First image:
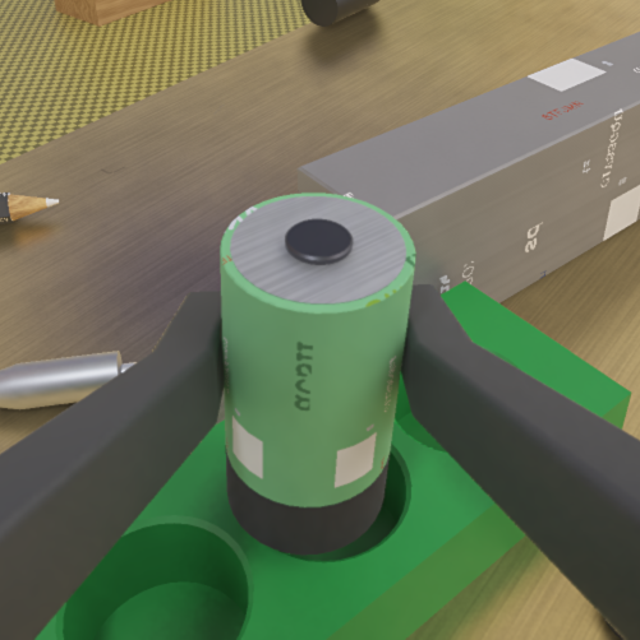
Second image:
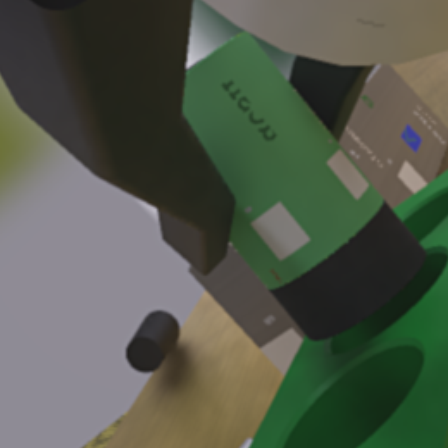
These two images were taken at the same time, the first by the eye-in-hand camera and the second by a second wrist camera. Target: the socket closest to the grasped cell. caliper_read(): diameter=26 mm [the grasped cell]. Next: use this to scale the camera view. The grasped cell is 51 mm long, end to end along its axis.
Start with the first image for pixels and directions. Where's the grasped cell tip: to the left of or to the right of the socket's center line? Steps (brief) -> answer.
Bottom at (305, 484), socket at (326, 484)
Gap along the axis ≈ 3.7 mm
Pushed straight in, it lands at (306, 498)
Its miss has a component of 20.4 px to the left
Scale that way ≈ 5.9 px/mm
Offset = 20.4 / 5.9 = 3.5 mm
Answer: Left

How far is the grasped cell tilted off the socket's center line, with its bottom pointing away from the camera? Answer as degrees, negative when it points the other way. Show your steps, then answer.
If it were straight, the grasped cell would be seen about 38° from end-on
It's seen about 37° from end-on
Its back end leans 38 - 37 = 1° nearer to the camera, so its bottom points further from the camera
Answer: 1

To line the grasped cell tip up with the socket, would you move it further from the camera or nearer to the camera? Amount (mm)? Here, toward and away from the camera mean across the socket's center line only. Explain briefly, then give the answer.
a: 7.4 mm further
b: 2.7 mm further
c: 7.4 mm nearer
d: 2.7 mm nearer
The first image: bottom at (305, 484), socket at (326, 484)
The second image: bottom at (366, 295), socket at (384, 299)
Let g be the gap along the axis, d the offset away from the first image's camera, and s the offset to the right in the first image
s ≈ -3.5 mm
In the first image it looks 0.1 mm out along the axis: 0.61 g + 0.79 d + 0.01 s = 0.1
In the second image it looks 2.5 mm out along the axis: 0.96 g + 0.25 d + 0.12 s = 2.5
Solving: g = 3.8 mm, d = -2.7 mm
Answer: b

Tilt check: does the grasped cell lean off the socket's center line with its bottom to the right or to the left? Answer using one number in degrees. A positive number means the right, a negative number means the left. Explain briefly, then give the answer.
Bottom at (305, 484)
50 mm back along its center line: (318, 245)
If it were straight, that would be at (296, 241)
The difference has a component of 21.7 px to the right
At about 7.51 px/mm, that's 21.7 / 7.51 = 2.9 mm
Its back end leans asin(2.9 / 50) = 3° that way, so its bottom points to the left
Answer: -3
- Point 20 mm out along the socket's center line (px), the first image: (325, 402)
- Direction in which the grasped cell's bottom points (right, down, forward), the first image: [-0.06, 0.84, 0.55]
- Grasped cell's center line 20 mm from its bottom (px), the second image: (296, 209)
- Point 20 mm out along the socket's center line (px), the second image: (310, 219)
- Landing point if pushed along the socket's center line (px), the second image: (380, 310)

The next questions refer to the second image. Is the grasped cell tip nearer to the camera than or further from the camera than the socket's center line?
Nearer

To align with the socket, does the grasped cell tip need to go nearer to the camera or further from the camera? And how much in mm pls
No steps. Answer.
Further, 4.0 mm
